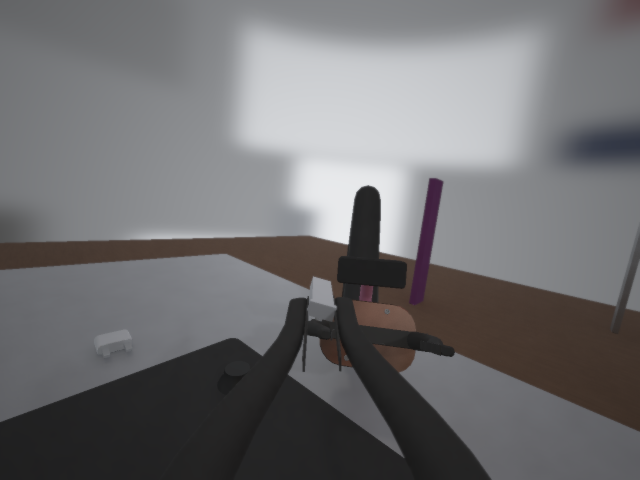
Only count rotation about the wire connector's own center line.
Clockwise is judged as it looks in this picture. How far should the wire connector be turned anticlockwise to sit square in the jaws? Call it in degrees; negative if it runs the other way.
18
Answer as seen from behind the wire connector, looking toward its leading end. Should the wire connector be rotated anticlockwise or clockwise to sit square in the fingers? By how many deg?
Anticlockwise, 18°
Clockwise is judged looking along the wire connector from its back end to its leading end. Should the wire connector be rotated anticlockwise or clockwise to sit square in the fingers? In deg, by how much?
Anticlockwise, 18°
